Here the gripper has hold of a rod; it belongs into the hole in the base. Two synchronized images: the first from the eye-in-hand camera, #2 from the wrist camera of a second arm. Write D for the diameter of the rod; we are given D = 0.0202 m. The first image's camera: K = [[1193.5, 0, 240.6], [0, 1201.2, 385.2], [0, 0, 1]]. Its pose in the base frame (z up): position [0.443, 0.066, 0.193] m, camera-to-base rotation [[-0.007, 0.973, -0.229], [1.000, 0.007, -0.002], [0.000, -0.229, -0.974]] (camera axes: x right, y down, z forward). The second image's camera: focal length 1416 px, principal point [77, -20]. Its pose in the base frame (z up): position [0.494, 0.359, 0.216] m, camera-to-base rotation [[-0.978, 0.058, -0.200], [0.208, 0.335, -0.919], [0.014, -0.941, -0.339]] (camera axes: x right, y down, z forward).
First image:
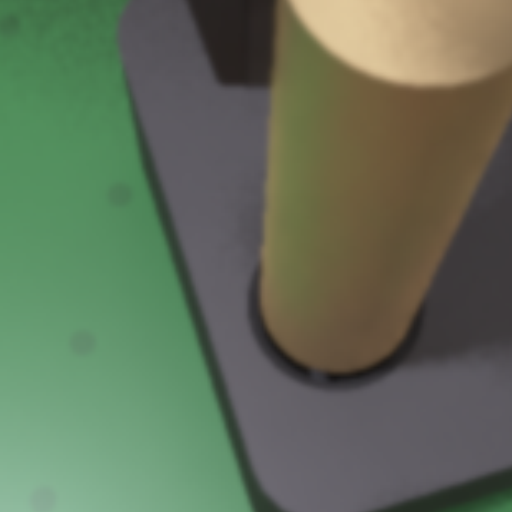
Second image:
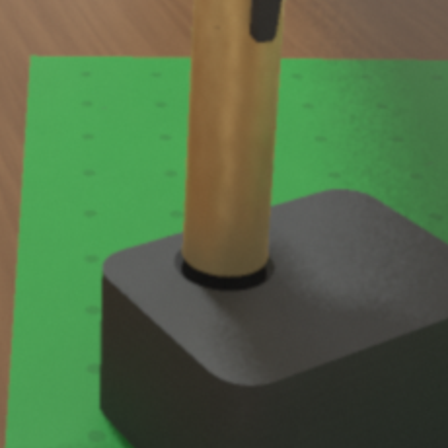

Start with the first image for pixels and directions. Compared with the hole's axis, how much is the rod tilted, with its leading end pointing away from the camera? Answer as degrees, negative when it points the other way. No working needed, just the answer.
0

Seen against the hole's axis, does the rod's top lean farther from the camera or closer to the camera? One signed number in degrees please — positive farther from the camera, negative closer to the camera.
0
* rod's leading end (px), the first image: [337, 297]
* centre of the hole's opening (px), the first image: [335, 304]
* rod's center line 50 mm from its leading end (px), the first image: [379, 132]
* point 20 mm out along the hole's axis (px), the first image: [348, 254]
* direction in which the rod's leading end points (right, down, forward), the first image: [0.00, 0.23, 0.97]
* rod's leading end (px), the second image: [224, 253]
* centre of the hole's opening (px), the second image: [224, 264]
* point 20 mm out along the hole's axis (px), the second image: [228, 189]
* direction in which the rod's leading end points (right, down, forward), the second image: [-0.01, 0.94, 0.34]
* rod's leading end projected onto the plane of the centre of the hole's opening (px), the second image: [224, 264]
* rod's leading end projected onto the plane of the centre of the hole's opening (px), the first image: [335, 304]
